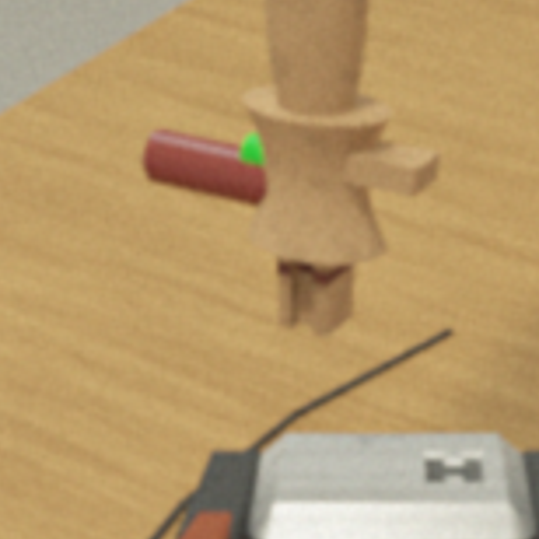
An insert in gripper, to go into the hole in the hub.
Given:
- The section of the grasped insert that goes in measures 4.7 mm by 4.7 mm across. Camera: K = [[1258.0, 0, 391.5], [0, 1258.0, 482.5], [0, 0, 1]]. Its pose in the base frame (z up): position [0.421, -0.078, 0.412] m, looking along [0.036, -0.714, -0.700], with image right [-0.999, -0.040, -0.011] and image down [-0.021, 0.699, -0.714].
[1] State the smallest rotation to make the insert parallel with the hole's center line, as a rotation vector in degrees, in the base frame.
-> [5, 2, 1]
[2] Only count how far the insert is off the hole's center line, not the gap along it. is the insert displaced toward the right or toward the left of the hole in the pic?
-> toward the left
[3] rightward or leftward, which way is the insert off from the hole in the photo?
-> leftward
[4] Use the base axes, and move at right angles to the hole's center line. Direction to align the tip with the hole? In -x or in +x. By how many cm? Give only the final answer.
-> 1.2 cm -x
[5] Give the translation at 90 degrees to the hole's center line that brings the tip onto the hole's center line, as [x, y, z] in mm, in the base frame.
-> [-12.2, -1.4, -0.4]
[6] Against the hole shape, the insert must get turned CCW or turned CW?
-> CCW
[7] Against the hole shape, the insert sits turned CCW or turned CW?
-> CW
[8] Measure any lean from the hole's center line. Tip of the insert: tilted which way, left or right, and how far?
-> 2° to the left
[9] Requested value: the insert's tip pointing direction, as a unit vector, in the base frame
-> [0.04, 0.18, -0.98]
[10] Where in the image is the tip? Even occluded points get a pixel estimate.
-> (316, 321)
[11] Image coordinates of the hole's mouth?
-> (454, 467)
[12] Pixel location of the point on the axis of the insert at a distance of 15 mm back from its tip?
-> (316, 150)
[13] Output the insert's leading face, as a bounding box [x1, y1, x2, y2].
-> [279, 305, 352, 337]
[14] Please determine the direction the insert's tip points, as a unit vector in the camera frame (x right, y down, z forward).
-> [-0.04, 0.83, 0.56]
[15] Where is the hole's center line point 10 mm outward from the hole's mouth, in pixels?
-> (457, 368)
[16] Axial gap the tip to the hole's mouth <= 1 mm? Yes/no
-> No
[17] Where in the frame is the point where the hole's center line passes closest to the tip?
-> (458, 317)
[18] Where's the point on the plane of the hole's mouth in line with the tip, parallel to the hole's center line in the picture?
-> (321, 472)
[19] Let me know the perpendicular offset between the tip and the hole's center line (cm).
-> 1.2
